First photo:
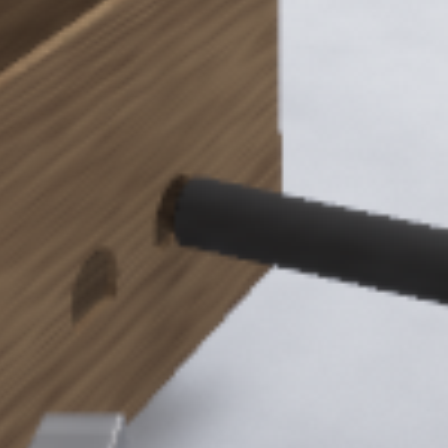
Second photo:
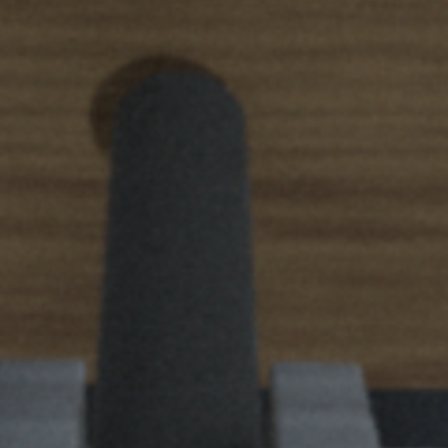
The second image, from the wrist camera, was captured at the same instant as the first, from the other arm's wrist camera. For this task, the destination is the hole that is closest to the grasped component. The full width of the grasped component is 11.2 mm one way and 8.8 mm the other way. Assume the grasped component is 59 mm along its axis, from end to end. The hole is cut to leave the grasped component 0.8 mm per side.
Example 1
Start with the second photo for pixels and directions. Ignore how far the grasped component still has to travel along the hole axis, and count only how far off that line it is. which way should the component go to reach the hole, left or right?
left

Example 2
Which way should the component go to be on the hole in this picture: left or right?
left
